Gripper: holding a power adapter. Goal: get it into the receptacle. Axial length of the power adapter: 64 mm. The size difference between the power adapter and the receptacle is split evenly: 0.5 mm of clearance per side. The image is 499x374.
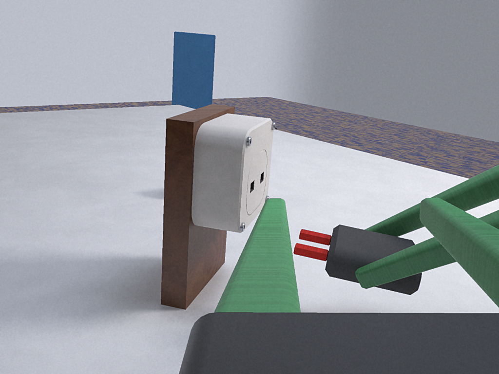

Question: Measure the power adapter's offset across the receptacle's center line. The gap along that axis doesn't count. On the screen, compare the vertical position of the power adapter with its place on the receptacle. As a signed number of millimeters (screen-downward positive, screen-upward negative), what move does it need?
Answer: -29.2 mm

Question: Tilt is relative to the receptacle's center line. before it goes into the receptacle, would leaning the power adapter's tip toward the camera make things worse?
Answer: yes

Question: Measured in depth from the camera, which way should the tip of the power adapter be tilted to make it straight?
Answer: Away from the camera

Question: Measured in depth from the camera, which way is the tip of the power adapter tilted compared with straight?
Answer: Toward the camera

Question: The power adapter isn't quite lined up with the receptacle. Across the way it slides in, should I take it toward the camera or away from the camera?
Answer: away

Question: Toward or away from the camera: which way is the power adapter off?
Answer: Toward the camera

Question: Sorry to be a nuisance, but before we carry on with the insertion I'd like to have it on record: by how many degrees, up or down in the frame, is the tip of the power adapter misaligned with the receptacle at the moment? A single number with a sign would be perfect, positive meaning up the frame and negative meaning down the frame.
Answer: +3°

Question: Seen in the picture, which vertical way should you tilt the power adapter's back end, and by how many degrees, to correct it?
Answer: Up, 3°

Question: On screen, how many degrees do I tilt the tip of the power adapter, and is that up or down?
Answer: 3°, down
